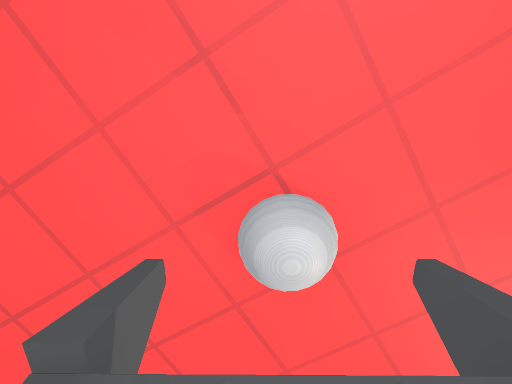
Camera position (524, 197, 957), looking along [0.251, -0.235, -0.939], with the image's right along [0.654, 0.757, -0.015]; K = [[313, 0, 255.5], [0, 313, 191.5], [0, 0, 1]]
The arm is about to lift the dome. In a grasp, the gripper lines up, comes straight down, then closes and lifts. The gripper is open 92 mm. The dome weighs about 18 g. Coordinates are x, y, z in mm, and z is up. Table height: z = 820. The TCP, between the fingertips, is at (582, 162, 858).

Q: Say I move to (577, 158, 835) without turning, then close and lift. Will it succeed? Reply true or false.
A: false
